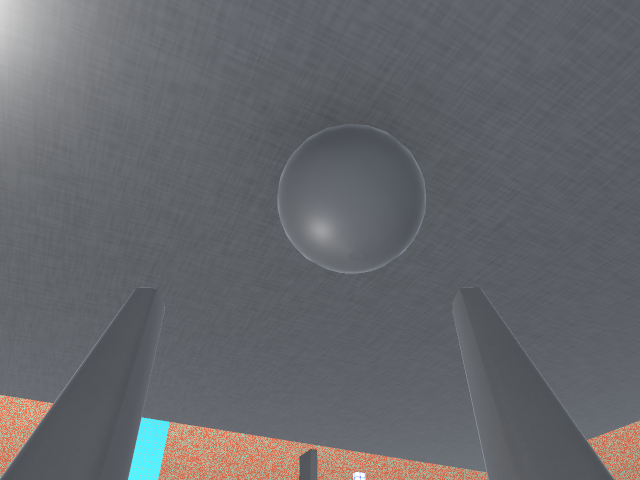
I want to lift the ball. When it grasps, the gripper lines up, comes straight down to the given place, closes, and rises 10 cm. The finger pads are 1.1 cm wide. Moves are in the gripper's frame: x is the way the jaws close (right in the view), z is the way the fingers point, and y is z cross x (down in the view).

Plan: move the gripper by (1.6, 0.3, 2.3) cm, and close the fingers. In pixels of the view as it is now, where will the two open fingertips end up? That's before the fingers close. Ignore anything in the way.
(231, 241) and (488, 242)

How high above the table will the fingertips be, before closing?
4.3 cm

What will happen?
It slips out of the fingers as they lift.
